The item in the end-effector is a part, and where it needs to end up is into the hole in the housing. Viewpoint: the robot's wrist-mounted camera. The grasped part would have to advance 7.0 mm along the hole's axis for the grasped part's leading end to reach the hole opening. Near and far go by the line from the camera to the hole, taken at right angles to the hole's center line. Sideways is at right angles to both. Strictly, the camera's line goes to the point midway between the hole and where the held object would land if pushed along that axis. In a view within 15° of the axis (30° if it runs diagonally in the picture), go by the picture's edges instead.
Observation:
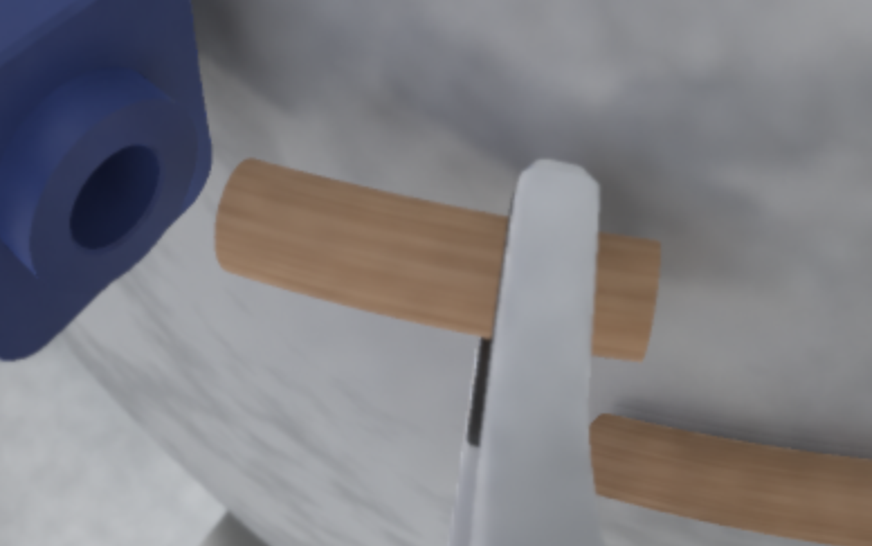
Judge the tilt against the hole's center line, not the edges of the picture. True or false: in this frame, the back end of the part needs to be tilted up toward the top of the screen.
False

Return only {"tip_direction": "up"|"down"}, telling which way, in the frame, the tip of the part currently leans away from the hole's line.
{"tip_direction": "down"}

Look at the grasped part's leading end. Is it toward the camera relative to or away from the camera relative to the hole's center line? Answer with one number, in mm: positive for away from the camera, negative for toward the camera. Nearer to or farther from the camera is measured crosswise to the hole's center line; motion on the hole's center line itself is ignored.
4.3

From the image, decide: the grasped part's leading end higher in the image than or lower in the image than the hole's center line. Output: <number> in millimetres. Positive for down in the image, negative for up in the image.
-5.3

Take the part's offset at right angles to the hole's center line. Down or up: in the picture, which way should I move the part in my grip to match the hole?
down
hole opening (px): (118, 200)
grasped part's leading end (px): (241, 215)
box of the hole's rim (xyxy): [72, 147, 161, 251]
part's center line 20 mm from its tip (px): (491, 275)
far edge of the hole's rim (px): (144, 219)
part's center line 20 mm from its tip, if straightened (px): (459, 357)
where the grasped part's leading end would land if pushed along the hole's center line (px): (178, 167)
